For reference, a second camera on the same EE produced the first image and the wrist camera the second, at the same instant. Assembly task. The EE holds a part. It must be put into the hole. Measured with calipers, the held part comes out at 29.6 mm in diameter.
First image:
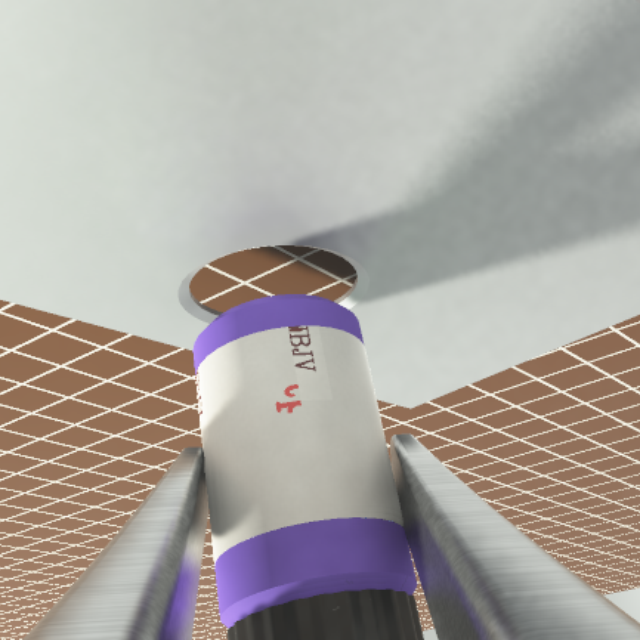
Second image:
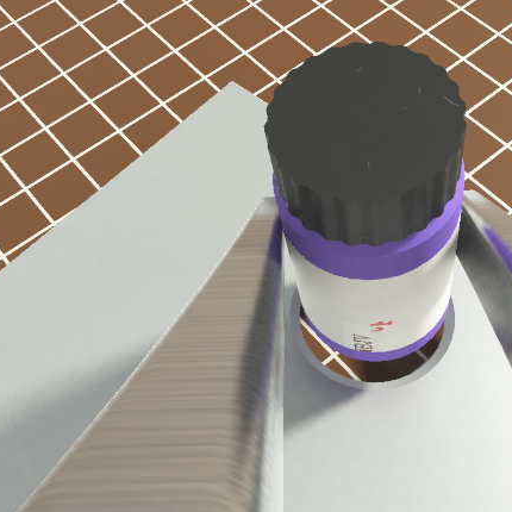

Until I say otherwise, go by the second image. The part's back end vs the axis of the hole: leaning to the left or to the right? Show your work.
Leading end at (374, 296)
50 mm back along its center line: (365, 153)
If it were straight, that would be at (390, 136)
The difference has a component of 23.0 px to the left
At about 6.72 px/mm, that's 23.0 / 6.72 = 3.4 mm
Its back end leans asin(3.4 / 50) = 4° that way, so its leading end points to the right
=> left

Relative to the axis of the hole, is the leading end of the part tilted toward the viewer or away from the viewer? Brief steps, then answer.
If it were straight, the part would be seen about 29° from end-on
It's seen about 25° from end-on
Its back end leans 29 - 25 = 4° toward the viewer, so its leading end points away from the viewer
=> away

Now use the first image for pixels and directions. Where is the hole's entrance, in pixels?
(274, 291)

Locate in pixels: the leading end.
(275, 330)

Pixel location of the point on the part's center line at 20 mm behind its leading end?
(293, 441)

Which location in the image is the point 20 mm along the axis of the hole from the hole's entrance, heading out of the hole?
(282, 398)

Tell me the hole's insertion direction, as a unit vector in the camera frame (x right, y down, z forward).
[-0.07, -0.80, 0.59]

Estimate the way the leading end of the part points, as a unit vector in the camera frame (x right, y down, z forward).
[-0.15, -0.76, 0.63]

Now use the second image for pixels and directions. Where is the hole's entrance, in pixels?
(371, 312)

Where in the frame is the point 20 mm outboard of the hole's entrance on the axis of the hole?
(376, 264)

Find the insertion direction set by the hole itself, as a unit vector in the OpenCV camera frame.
[0.05, 0.54, 0.84]

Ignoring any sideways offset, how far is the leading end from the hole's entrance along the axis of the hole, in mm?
7.8 mm

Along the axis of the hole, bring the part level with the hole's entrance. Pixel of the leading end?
(373, 313)

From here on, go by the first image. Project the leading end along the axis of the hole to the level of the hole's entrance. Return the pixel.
(272, 290)

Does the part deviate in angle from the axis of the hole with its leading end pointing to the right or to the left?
left

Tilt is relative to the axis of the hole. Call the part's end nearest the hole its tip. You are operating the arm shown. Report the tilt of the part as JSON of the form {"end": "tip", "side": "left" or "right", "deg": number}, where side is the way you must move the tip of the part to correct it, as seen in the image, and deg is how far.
{"end": "tip", "side": "right", "deg": 5}
